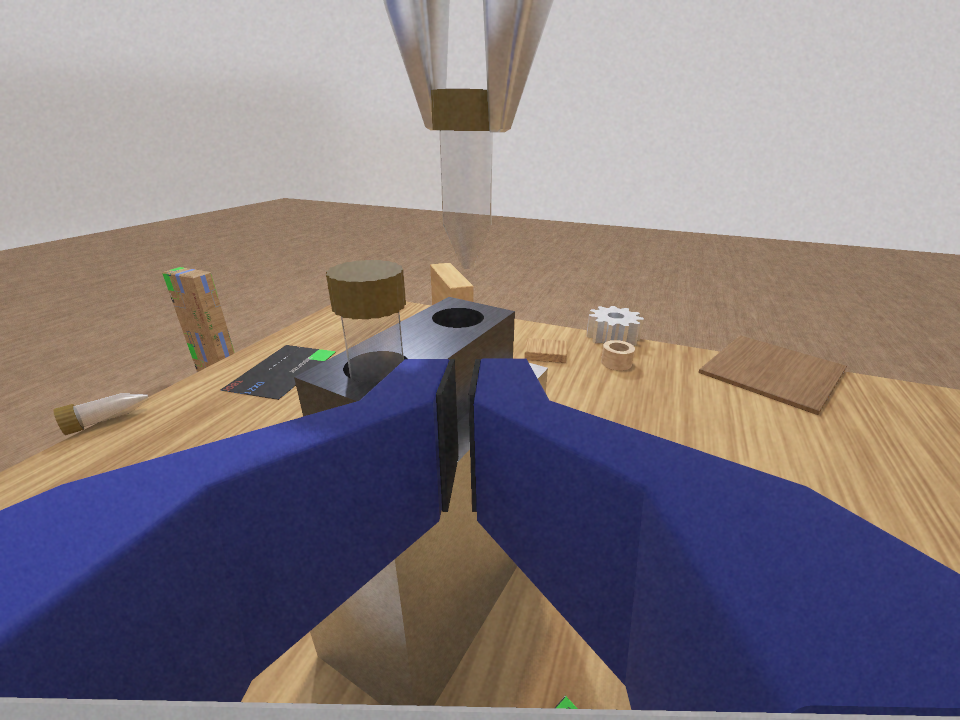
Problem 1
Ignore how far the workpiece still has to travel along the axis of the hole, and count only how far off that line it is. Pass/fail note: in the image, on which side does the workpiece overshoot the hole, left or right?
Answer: Right

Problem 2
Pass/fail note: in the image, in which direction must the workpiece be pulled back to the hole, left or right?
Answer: Left

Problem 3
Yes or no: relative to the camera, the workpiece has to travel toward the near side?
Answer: No
